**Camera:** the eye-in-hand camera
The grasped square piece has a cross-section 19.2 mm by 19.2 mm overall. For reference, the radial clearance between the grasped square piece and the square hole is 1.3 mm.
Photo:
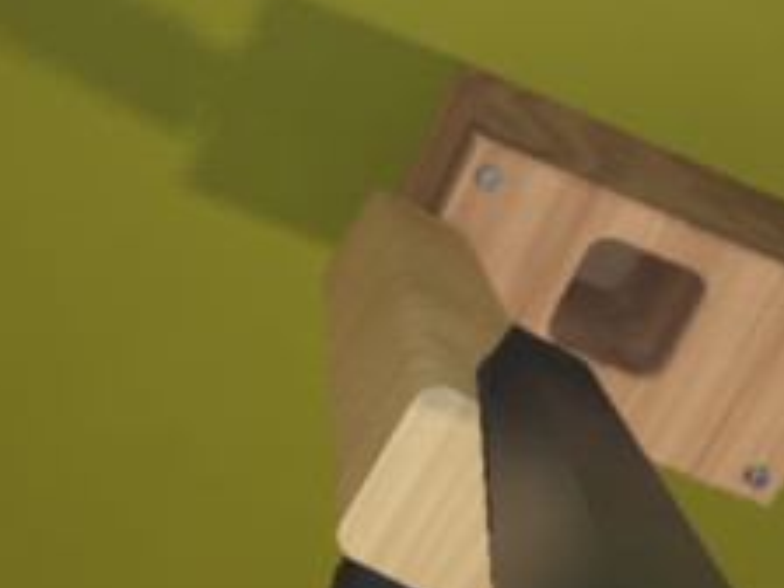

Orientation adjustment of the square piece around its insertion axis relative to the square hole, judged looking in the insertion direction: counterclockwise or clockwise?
counterclockwise

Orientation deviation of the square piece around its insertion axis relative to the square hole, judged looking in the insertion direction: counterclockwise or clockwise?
clockwise

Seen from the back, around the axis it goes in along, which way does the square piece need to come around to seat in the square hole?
Counterclockwise

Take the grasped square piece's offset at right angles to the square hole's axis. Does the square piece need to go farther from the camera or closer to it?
Farther from the camera, by 19 mm.

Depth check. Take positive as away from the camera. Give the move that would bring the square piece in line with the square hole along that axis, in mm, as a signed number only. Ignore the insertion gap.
+19

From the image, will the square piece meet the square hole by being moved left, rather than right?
No

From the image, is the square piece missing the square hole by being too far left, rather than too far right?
Yes

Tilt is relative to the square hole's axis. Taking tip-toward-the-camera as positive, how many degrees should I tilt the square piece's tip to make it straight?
9 degrees

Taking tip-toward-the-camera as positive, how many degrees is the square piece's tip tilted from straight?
-9 degrees

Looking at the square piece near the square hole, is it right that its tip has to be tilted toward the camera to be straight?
Yes

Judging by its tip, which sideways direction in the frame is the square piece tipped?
Left
